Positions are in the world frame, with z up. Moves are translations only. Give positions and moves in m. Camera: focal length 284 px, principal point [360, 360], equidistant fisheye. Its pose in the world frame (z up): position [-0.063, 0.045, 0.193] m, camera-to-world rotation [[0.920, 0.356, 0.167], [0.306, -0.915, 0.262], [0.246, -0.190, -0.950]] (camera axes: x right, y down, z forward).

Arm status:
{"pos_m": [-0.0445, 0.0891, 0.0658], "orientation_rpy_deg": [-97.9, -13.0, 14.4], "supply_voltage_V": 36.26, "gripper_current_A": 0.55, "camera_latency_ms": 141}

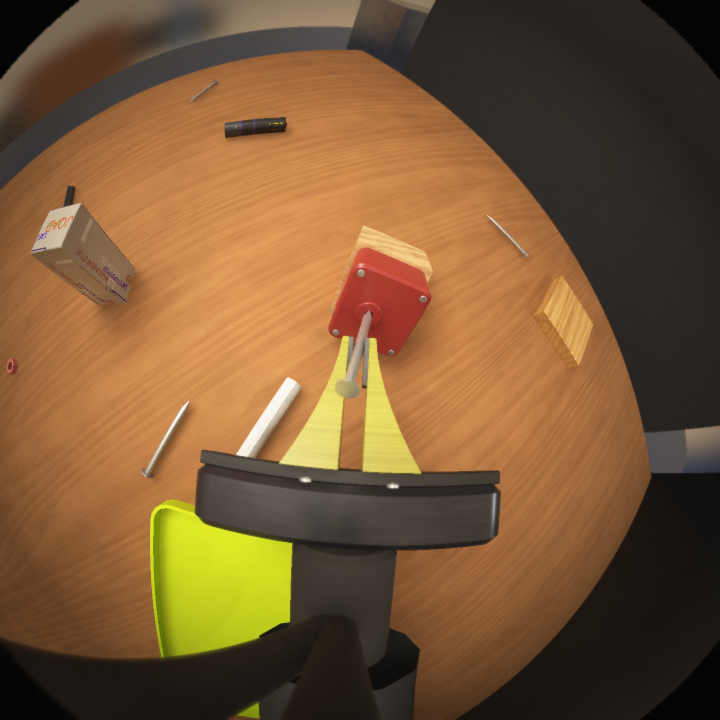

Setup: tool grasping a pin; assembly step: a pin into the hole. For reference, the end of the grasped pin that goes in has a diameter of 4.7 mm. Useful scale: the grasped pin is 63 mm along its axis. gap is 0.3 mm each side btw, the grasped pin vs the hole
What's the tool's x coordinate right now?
-0.0445 m
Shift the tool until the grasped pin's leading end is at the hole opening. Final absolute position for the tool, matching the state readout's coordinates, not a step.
[-0.0437, 0.0882, 0.0626]
